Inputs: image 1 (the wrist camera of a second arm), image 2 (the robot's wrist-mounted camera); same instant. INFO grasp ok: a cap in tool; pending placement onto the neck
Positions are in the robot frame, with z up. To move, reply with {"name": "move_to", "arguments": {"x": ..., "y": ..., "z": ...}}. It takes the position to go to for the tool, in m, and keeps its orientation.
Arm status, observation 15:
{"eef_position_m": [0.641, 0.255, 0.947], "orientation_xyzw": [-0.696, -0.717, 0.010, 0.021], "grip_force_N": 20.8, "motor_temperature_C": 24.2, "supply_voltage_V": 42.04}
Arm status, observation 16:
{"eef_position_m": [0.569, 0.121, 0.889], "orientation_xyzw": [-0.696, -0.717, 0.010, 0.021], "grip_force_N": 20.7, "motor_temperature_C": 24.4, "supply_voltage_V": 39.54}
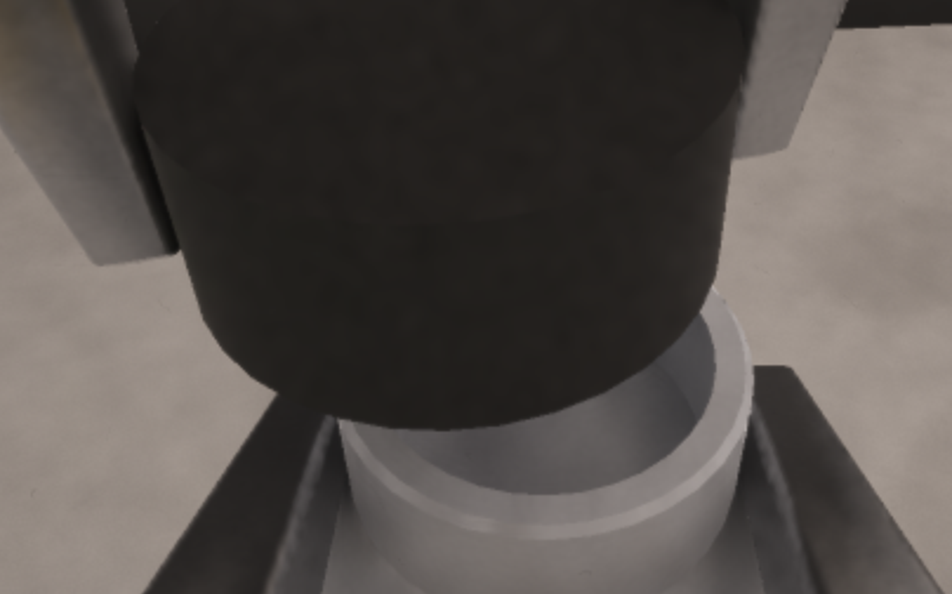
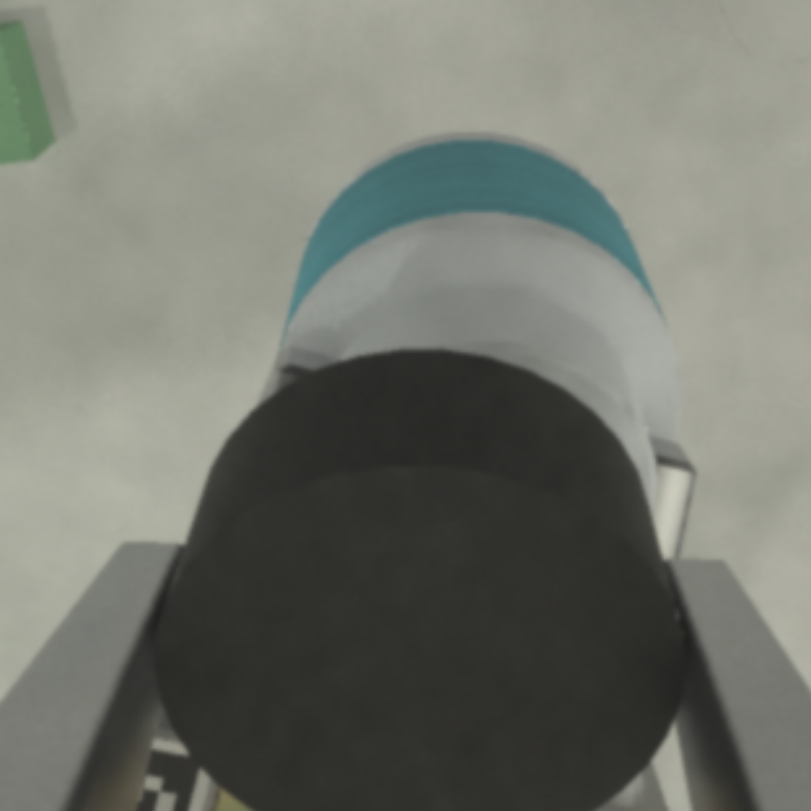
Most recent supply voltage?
39.54 V
